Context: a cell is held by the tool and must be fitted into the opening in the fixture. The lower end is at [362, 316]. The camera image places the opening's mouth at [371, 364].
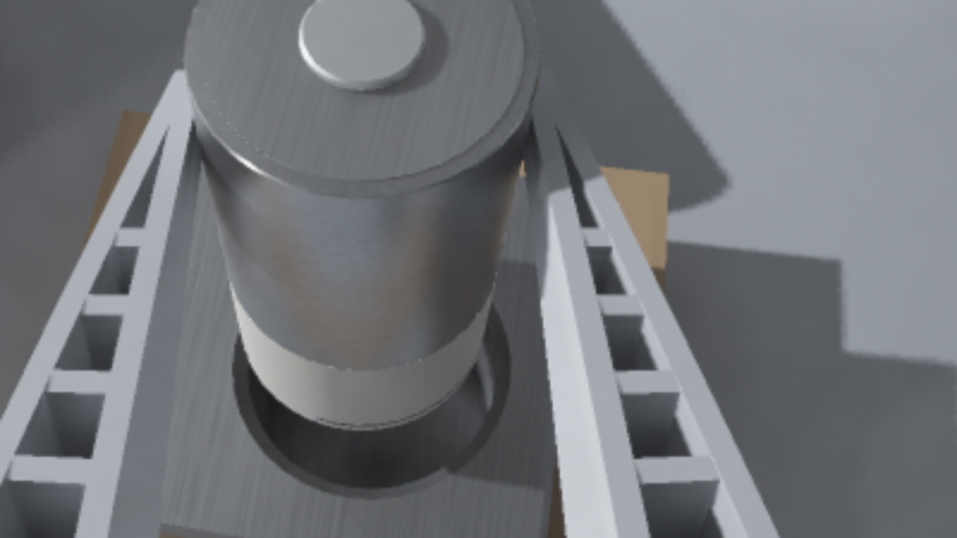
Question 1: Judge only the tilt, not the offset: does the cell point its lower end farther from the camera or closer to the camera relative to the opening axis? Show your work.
If it were straight, the cell would be seen about 23° from end-on
It's seen about 24° from end-on
Its rear end leans 24 - 23 = 1° farther from the camera, so its lower end points closer to the camera
Answer: closer
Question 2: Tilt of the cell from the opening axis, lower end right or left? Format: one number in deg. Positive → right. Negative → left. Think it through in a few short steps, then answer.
Lower end at [362, 316]
50 mm back along its center line: [362, 108]
If it were straight, that would be at [346, 120]
The difference has a component of 16.7 px right
At about 10.13 px/mm, that's 16.7 / 10.13 = 1.6 mm
Its rear end leans asin(1.6 / 50) = 2° that way, so its lower end points left
Answer: -2
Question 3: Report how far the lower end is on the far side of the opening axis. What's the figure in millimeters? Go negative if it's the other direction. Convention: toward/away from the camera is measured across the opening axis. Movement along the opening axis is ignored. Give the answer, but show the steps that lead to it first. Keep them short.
Lower end at [362, 316], opening at [371, 364]
Gap along the axis ≈ 9.7 mm
Pushed straight in, it lands at [364, 342]
Its miss has a component of 22.6 px farther from the camera
Scale that way ≈ 6.55 px/mm
Offset = 22.6 / 6.55 = 3.5 mm
Answer: 3.5
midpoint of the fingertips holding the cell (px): [362, 92]
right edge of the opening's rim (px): [496, 353]
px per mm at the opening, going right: 7.1
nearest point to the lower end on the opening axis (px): [369, 339]
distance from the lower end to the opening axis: 3.5 mm
